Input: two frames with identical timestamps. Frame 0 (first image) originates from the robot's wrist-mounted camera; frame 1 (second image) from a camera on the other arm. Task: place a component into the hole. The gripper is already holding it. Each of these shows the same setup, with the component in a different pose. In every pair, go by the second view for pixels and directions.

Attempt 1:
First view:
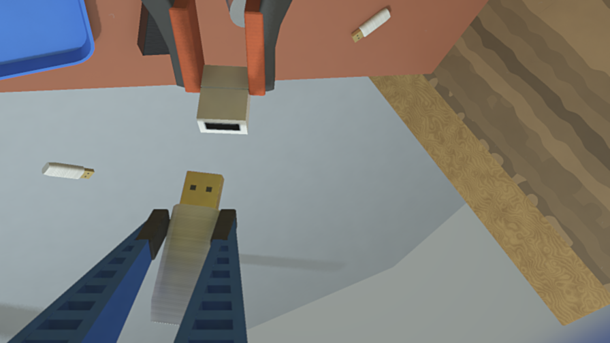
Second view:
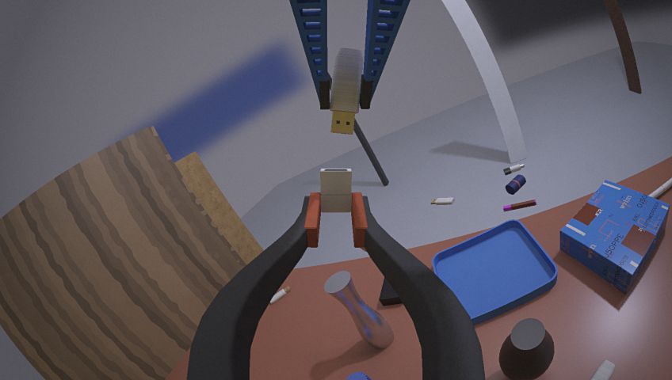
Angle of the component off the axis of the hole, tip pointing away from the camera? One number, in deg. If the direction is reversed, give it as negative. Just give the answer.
-4
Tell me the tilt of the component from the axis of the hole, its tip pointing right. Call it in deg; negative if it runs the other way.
-6
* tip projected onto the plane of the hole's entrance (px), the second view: (341, 171)
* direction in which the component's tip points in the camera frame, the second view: [-0.10, 0.98, 0.17]

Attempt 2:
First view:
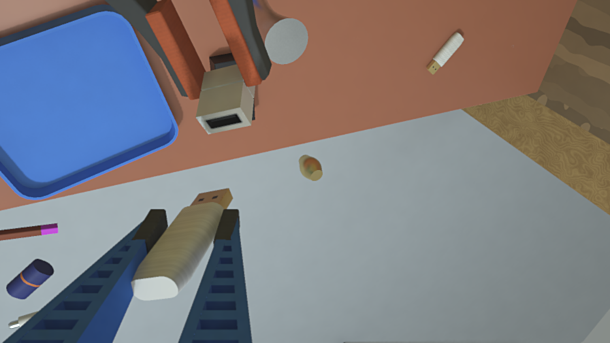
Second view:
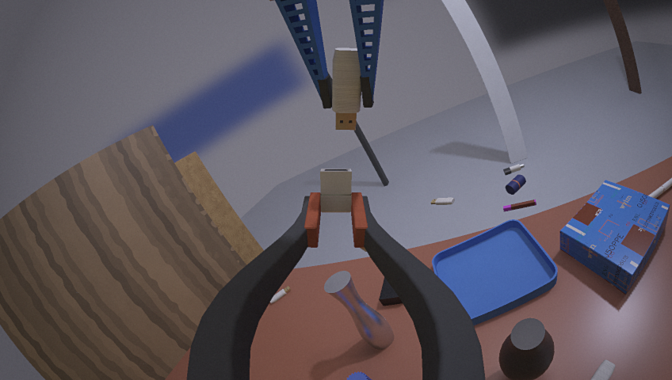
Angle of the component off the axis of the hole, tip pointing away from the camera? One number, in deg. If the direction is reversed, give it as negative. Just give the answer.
+28
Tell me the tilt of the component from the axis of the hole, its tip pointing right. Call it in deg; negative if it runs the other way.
-1
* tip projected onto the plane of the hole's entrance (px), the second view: (345, 167)
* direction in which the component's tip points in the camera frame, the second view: [-0.01, 0.74, 0.67]

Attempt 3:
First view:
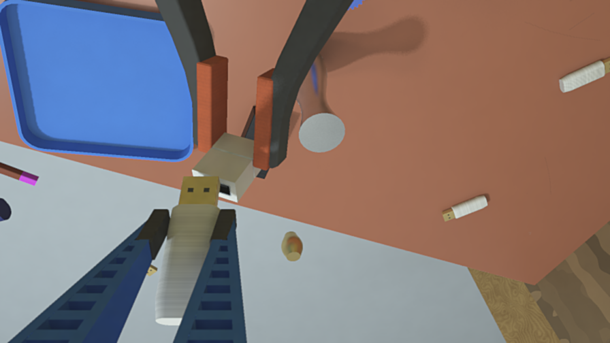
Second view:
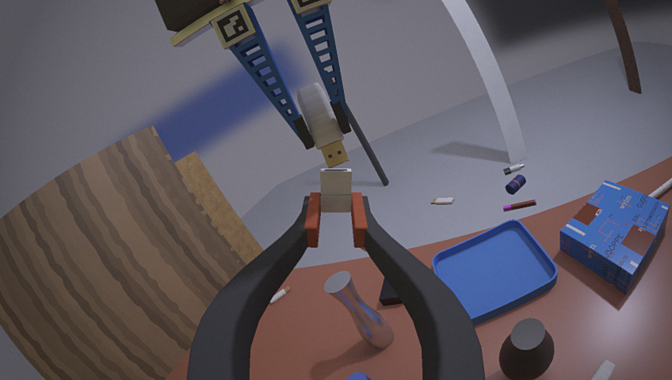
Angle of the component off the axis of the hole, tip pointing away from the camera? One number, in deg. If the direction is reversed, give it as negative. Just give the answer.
-14
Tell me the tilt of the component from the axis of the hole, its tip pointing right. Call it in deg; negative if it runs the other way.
+22
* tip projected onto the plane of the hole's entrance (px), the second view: (339, 171)
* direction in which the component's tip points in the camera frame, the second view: [0.37, 0.93, -0.01]

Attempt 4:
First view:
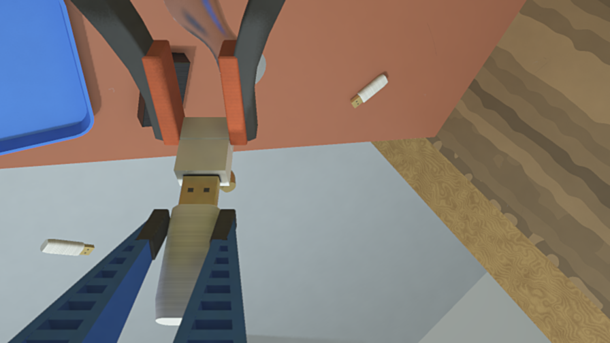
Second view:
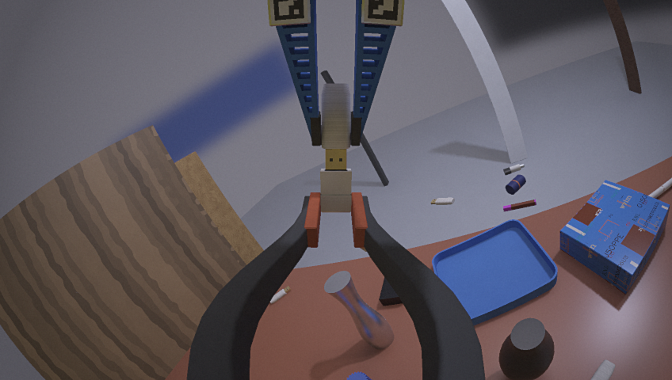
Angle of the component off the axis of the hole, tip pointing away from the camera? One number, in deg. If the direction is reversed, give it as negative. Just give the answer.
0
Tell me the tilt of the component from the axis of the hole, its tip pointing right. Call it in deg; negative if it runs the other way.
0
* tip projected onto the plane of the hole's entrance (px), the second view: (336, 170)
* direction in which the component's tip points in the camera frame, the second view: [0.00, 0.97, 0.24]

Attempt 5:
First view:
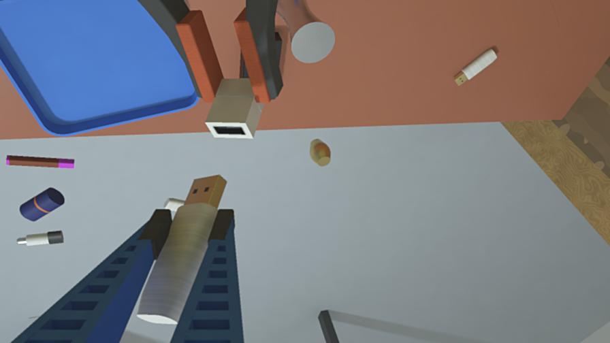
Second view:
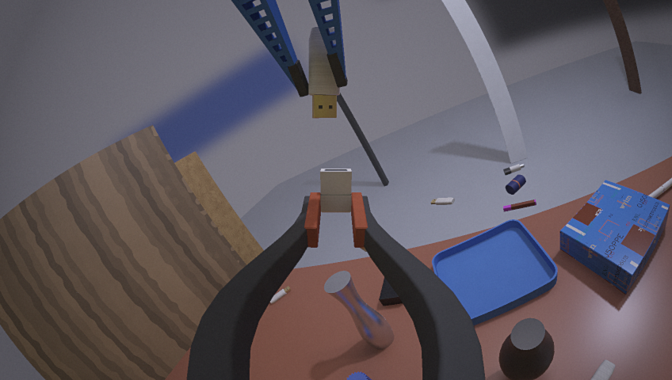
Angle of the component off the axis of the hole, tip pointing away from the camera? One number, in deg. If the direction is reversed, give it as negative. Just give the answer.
+3
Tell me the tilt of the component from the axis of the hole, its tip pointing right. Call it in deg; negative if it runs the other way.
0
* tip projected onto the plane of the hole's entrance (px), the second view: (324, 173)
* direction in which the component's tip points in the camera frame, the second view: [0.00, 0.96, 0.28]
